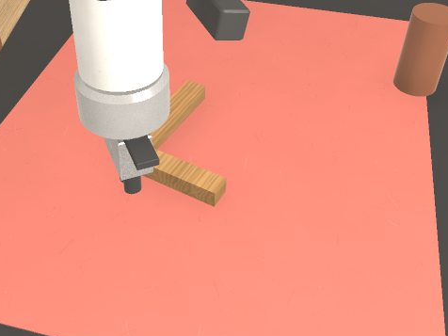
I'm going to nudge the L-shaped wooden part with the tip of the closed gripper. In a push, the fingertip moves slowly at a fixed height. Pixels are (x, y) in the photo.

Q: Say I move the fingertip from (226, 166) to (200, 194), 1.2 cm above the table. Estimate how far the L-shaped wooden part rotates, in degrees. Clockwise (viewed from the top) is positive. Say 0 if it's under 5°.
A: 20
